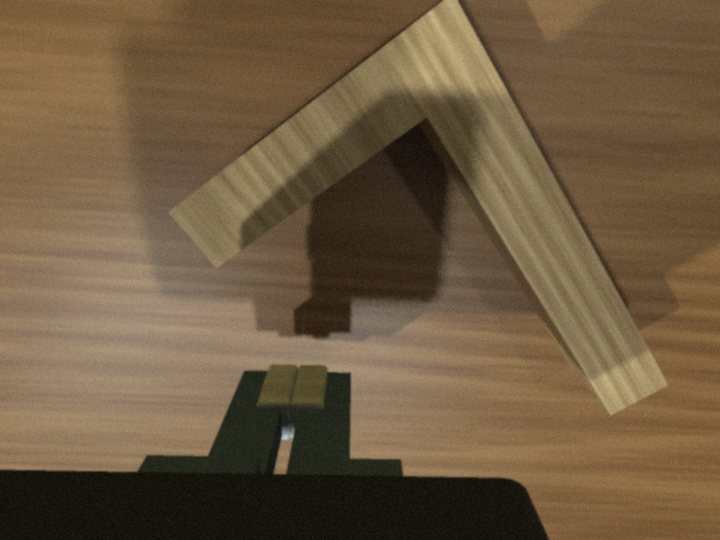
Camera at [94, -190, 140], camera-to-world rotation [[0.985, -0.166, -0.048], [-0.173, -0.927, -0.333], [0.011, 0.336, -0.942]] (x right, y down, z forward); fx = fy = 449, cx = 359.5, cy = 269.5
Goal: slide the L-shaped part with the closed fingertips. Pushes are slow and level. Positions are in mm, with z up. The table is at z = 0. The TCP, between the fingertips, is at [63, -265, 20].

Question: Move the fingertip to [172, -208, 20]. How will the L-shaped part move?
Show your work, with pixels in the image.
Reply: The push goes from [298, 381] to [663, 128].
In the image, it goes mostly right.
The center of mass is at [450, 203]. Projected to the push's height, it's at [454, 208].
The push's line passes below the center of mass.
Pushing right, below the center of mass, turns it counterclockwise.
Answer: It slides, and turns counterclockwise by about 45° (seen from above).
